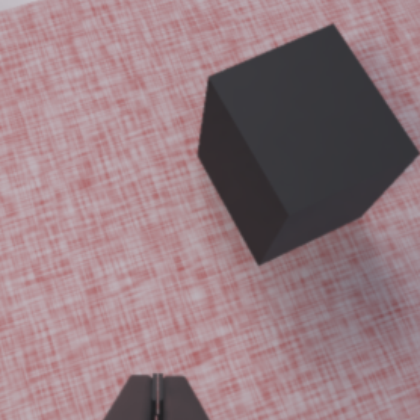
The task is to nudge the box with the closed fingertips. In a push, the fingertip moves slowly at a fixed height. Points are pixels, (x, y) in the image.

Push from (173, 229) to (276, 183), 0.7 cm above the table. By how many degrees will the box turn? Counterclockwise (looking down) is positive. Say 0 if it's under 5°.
0

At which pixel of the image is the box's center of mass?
(292, 154)
